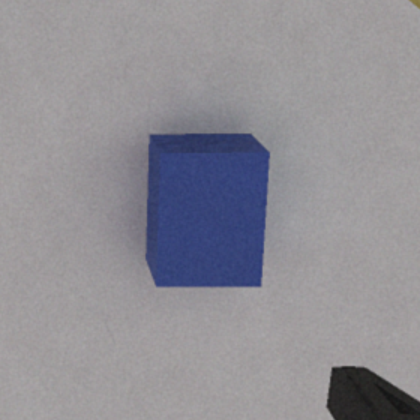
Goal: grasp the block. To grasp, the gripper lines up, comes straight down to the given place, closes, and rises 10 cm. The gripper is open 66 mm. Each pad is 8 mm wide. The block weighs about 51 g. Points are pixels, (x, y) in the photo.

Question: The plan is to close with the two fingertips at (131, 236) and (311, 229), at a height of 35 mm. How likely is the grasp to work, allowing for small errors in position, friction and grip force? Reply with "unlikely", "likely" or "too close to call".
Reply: unlikely
